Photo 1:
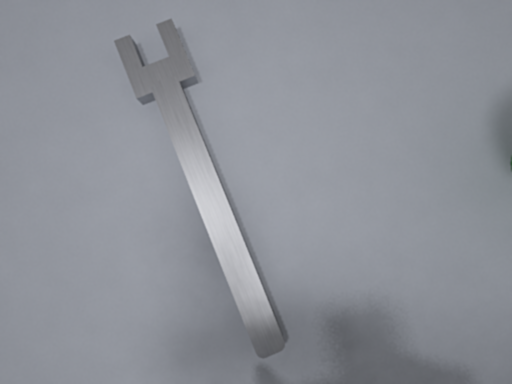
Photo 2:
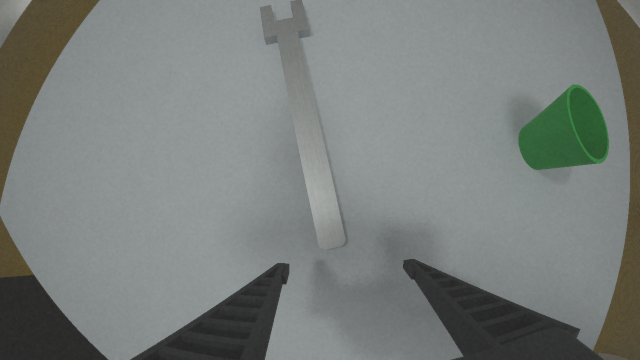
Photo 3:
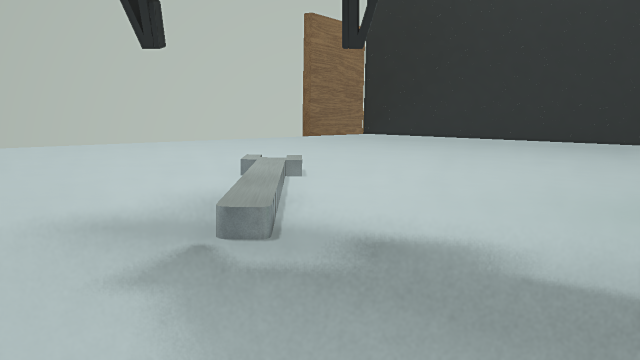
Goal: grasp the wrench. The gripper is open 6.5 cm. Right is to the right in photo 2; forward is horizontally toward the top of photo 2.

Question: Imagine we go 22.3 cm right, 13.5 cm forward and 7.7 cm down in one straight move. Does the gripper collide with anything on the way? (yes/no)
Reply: yes
